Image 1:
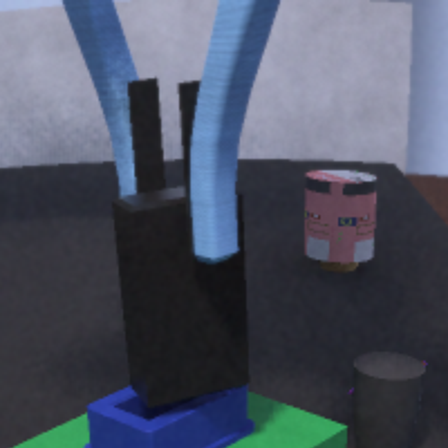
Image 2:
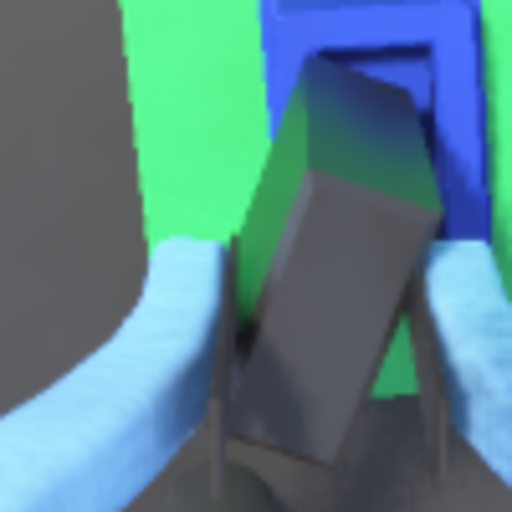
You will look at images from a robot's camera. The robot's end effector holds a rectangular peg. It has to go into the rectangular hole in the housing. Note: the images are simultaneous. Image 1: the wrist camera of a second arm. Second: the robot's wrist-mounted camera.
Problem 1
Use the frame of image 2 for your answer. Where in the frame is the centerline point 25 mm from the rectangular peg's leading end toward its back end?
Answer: (320, 235)
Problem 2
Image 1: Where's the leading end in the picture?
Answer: (190, 389)
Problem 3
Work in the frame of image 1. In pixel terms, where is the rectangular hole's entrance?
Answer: (168, 393)
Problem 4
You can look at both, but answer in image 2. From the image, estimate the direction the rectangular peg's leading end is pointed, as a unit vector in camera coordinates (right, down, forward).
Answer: [0.00, -0.24, 0.97]
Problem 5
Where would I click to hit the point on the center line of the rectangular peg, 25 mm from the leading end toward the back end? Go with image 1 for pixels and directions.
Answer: (184, 302)
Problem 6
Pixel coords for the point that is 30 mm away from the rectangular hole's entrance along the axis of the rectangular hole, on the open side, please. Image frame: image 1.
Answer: (164, 290)
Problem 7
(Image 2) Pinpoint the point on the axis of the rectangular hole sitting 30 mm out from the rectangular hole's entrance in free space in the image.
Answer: (393, 243)
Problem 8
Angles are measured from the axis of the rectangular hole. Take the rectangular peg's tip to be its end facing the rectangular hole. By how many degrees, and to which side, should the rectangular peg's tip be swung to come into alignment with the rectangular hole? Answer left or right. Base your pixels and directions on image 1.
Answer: 2 degrees, left
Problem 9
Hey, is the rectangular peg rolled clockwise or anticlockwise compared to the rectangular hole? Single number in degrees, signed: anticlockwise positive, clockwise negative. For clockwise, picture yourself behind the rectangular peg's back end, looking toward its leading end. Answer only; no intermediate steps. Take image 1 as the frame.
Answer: -24
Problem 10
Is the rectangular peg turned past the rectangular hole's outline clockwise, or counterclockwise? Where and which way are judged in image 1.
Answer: clockwise
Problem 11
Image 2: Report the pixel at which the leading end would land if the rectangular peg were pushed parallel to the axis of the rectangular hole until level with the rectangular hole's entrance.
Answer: (318, 165)
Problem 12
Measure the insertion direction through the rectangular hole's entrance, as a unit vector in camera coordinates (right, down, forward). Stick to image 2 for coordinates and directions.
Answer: [0.00, -0.28, 0.96]
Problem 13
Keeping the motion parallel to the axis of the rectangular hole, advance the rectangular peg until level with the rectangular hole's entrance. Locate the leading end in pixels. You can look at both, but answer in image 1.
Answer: (190, 401)
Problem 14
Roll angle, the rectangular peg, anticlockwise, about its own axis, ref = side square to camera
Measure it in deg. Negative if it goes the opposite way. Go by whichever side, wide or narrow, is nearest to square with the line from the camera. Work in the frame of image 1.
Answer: +21
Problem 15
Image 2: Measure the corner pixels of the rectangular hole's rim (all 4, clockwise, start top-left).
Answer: (317, 53), (431, 45), (444, 263), (334, 271)
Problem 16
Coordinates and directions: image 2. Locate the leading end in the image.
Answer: (318, 174)
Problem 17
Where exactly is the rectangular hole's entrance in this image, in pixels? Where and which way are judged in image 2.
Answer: (382, 160)
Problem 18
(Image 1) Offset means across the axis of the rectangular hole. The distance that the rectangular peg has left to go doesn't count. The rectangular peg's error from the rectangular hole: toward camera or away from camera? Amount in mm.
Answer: Toward camera, 5.8 mm.
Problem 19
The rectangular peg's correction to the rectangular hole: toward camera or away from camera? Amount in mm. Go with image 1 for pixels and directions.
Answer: Away from camera, 5.8 mm.
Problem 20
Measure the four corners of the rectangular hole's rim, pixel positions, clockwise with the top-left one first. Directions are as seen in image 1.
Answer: (111, 404), (186, 371), (223, 383), (149, 418)
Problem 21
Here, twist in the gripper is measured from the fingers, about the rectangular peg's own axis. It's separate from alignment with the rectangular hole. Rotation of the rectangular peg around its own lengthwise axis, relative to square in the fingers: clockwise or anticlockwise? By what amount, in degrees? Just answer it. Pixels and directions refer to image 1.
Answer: 20 degrees clockwise
